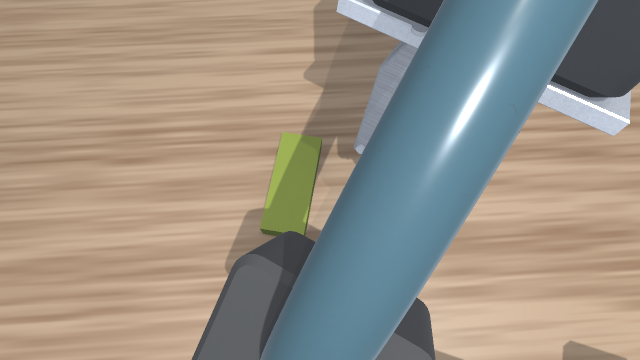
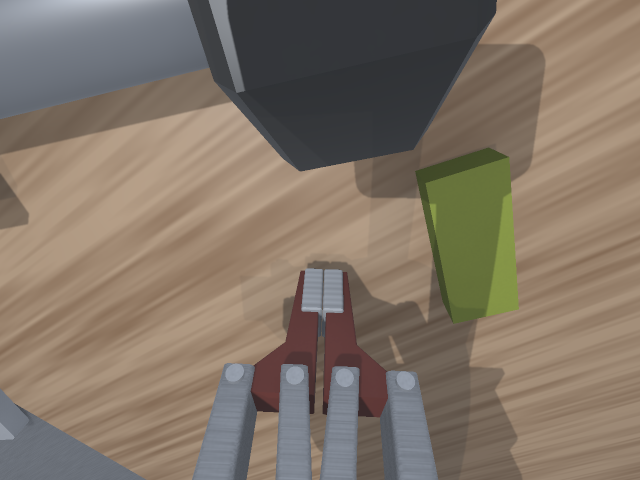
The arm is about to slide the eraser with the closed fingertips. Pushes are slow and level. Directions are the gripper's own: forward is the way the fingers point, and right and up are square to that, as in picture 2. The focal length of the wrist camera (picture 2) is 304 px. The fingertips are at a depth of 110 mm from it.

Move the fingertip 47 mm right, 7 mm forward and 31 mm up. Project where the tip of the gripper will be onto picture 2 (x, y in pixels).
[478, 206]

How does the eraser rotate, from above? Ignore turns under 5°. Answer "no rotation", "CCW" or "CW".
CW
